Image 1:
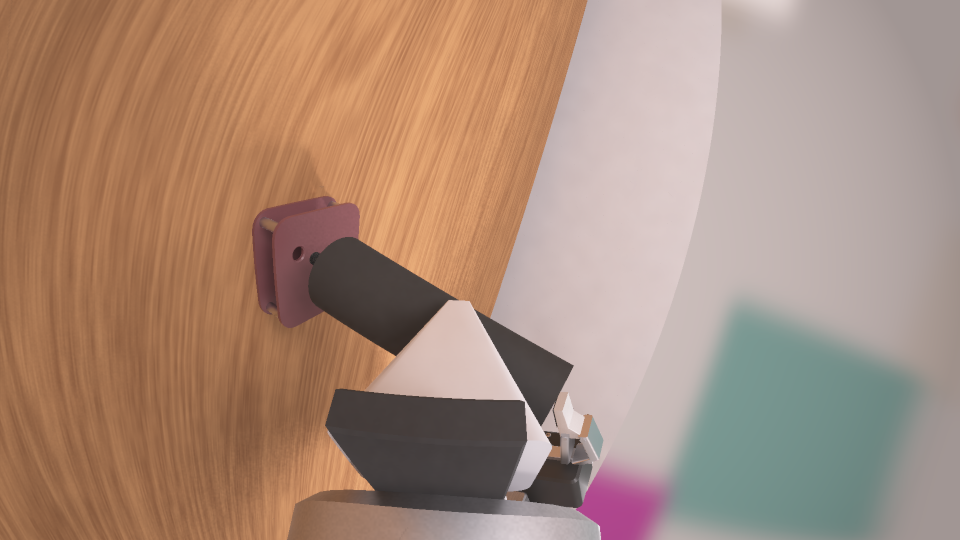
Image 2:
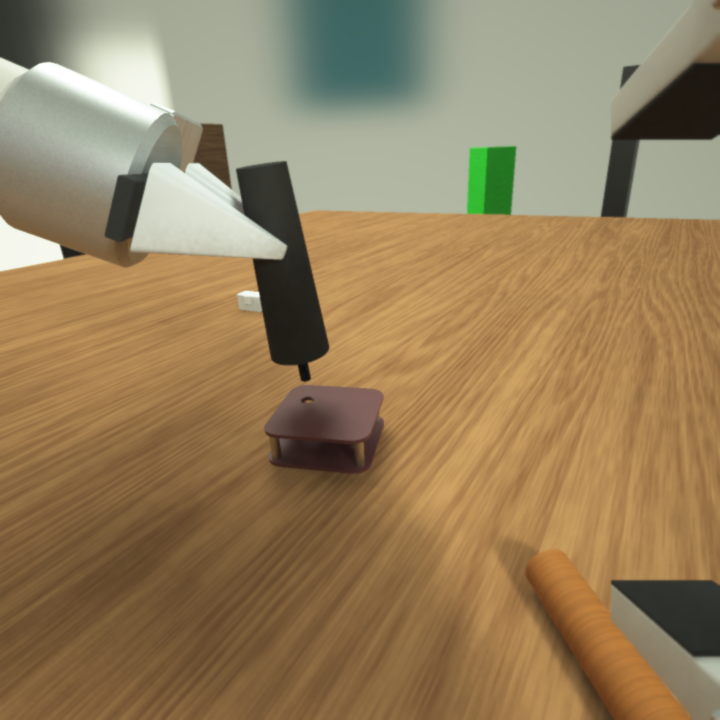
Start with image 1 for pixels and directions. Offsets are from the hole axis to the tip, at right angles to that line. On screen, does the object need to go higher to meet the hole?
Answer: No

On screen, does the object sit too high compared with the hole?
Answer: Yes

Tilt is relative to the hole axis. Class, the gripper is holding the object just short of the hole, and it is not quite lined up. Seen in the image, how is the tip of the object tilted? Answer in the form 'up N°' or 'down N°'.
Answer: up 6°

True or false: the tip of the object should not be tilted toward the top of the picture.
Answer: True

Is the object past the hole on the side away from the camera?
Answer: No

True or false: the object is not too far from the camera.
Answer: True
